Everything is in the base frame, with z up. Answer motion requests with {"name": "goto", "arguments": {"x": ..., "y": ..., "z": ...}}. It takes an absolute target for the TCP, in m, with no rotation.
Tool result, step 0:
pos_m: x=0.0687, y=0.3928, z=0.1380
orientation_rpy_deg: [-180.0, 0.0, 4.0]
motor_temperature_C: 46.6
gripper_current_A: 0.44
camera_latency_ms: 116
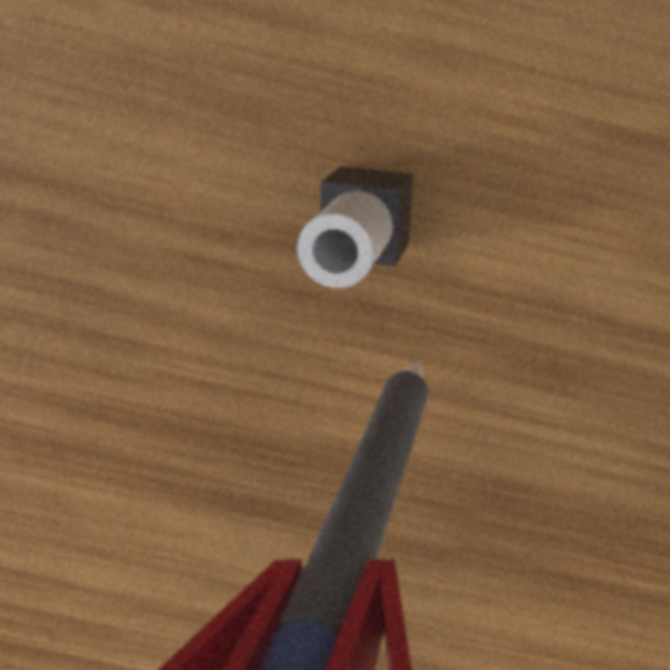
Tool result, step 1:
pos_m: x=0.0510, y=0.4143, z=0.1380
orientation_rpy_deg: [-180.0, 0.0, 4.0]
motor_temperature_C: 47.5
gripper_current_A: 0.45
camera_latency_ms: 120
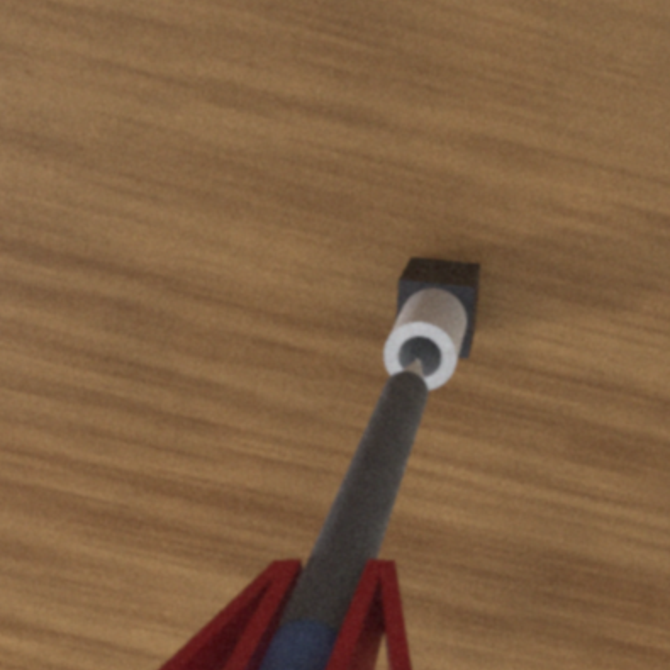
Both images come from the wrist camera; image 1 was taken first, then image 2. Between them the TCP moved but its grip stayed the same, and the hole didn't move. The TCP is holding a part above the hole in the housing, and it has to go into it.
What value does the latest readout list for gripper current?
0.45 A
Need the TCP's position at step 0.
x=0.0687, y=0.3928, z=0.1380
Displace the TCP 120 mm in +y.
{"name": "goto", "arguments": {"x": 0.0510, "y": 0.5343, "z": 0.1380}}
